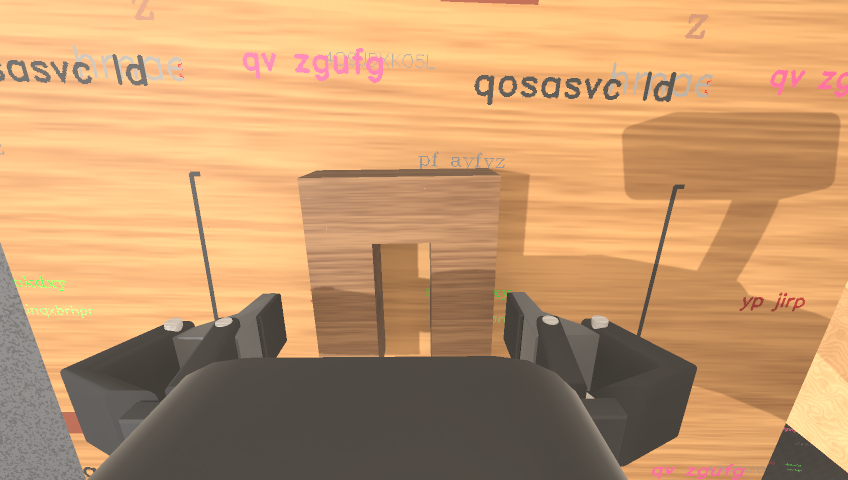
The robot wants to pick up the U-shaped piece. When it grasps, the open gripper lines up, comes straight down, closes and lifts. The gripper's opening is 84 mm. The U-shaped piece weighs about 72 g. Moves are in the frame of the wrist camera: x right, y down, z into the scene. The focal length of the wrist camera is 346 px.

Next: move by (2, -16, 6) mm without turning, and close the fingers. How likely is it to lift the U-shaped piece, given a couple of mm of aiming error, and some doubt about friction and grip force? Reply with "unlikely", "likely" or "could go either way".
likely
